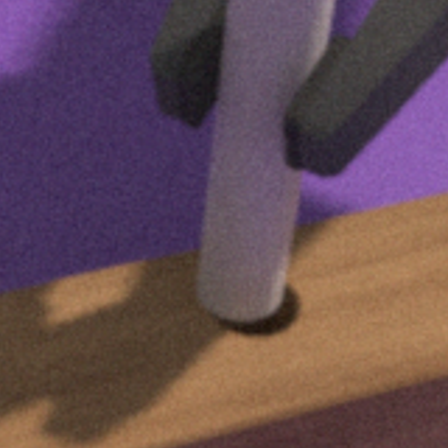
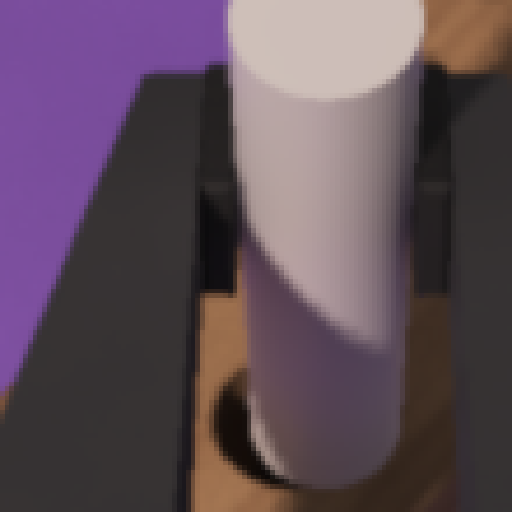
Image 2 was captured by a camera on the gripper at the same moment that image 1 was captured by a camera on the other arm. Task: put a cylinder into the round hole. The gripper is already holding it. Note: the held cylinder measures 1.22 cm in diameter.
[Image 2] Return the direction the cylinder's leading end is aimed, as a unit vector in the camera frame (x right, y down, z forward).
[0.00, 0.60, 0.80]
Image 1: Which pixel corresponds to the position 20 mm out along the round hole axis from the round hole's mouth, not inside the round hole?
(268, 198)
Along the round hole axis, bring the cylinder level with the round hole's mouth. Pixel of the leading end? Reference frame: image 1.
(238, 292)
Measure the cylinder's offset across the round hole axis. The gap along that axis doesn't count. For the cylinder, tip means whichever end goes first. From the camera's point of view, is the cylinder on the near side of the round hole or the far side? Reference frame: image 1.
The far side.
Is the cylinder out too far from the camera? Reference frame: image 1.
Yes
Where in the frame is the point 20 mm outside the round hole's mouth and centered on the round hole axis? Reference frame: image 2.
(287, 293)
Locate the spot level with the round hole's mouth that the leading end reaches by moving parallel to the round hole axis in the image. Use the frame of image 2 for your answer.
(325, 423)
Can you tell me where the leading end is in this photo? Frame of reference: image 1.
(239, 290)
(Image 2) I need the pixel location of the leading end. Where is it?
(325, 421)
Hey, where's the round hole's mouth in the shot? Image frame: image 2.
(290, 416)
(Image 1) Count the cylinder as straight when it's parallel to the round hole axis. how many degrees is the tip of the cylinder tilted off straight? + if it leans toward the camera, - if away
+2°
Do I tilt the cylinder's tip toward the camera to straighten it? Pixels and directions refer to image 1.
No.
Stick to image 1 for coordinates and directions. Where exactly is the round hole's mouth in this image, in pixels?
(254, 302)
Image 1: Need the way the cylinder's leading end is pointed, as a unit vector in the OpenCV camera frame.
[-0.03, 0.69, 0.72]
